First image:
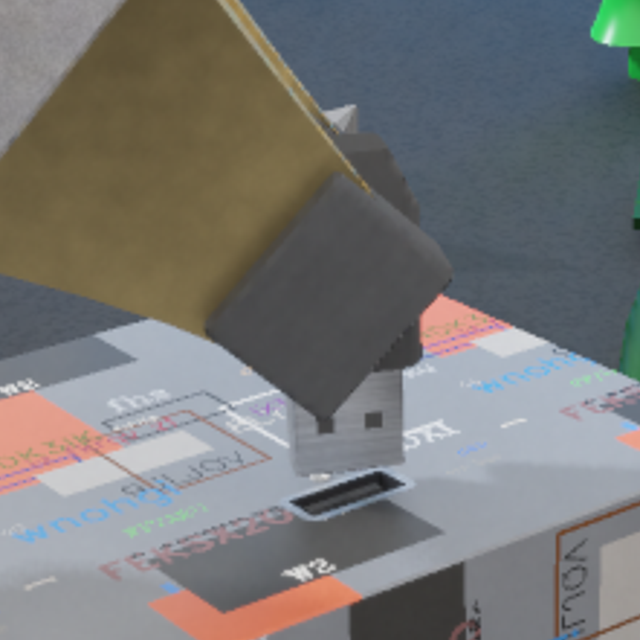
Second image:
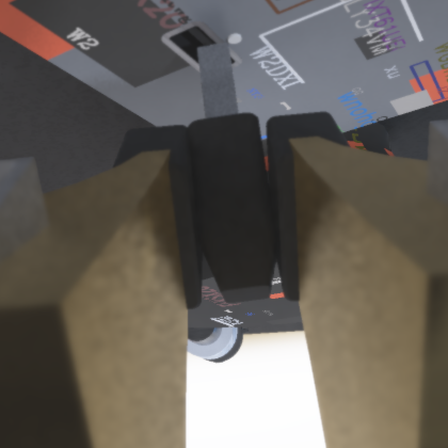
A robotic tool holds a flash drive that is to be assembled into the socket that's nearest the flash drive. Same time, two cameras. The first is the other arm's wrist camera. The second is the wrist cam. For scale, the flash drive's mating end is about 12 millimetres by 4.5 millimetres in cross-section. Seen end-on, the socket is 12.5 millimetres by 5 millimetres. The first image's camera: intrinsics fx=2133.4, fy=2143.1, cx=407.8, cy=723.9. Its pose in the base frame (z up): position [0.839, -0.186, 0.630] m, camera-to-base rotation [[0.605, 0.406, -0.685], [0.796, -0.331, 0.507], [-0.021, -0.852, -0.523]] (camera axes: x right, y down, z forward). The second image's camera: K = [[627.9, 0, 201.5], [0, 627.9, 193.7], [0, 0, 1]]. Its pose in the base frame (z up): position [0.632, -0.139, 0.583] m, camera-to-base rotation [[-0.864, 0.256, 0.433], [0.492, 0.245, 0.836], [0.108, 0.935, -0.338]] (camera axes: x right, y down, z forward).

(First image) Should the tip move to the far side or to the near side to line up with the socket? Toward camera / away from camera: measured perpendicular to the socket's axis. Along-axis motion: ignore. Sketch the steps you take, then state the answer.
The first image: tip at [346, 463], socket at [347, 493]
The second image: tip at [216, 65], socket at [203, 50]
Let g be the gap along the axis, d the offset away from the first image's camera, and s the offset to the right in the first image
s ≈ 0.0 mm
In the first image it looks 3.2 mm out along the axis: 0.9 g + 0.43 d = 3.2
In the second image it looks 1.7 mm across the axis (right is positive): 0.99 d - 0.16 s = 1.7
Solving: g = 2.7 mm, d = 1.7 mm
Answer: near side
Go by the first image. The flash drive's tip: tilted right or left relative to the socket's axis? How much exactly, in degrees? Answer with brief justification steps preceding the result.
Tip at [346, 463]
30 mm back along its center line: [336, 190]
If it were straight, that would be at [336, 190]
The difference has a component of 0.7 px right
At about 9.9 px/mm, that's 0.7 / 9.9 = 0.1 mm
Its rear end leans asin(0.1 / 30) = 0° that way
Answer: 0 deg
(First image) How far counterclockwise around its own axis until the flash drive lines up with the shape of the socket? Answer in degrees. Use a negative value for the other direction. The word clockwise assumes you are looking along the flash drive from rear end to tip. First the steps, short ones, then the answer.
Across its tip, its midline runs from [292, 470] to [400, 456]
Matched to the socket, that would run from [301, 478] to [391, 448]
So it's rolled about 23° clockwise
Answer: 23
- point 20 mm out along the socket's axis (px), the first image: [340, 317]
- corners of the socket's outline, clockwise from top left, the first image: [287, 501], [380, 470], [407, 485], [313, 517]
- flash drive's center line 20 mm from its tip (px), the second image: [232, 190]
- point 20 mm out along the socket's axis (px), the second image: [219, 172]
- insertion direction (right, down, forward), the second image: [-0.11, -0.94, 0.34]
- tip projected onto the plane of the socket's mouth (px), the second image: [214, 49]
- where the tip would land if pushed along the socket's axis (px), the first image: [347, 486]
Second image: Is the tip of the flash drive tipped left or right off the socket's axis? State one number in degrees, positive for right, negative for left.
0
